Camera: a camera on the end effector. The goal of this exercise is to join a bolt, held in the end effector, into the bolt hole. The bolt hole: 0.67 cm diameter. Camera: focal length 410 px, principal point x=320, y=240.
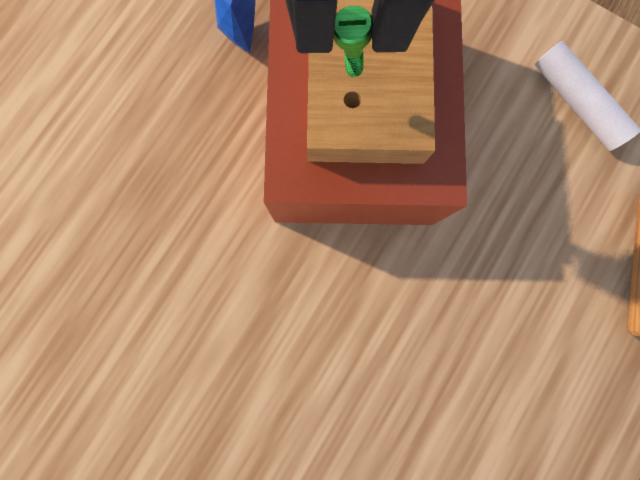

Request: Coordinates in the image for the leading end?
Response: x=354, y=69

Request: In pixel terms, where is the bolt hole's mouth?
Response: x=352, y=99

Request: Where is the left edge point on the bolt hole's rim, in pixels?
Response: x=343, y=98

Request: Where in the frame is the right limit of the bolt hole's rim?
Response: x=361, y=101

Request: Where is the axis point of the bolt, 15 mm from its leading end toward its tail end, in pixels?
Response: x=353, y=42

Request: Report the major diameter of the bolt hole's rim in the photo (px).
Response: 18 px

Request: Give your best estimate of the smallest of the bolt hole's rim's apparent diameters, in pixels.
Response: 17 px

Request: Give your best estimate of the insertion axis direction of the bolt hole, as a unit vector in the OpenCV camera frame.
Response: [-0.02, 0.12, 0.99]

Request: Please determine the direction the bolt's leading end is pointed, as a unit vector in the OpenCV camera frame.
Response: [0.11, 0.12, 0.99]

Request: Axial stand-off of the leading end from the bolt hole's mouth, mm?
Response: 18.1 mm

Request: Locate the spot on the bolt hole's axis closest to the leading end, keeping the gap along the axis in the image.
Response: x=357, y=74

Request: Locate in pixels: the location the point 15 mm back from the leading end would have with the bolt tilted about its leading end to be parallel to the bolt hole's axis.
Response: x=359, y=42

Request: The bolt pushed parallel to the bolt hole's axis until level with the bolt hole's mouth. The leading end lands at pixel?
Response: x=349, y=94

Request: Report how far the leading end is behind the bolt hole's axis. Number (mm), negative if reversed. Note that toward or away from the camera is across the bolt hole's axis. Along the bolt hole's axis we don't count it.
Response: 1.7

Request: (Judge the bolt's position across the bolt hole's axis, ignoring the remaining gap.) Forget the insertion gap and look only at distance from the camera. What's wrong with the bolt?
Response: Too far from the camera.

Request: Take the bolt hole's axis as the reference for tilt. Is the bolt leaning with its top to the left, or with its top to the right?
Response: Top to the left

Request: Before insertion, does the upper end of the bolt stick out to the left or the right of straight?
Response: left

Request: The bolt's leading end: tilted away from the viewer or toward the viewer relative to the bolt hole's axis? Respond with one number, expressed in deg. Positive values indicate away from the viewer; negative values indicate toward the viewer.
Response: 1
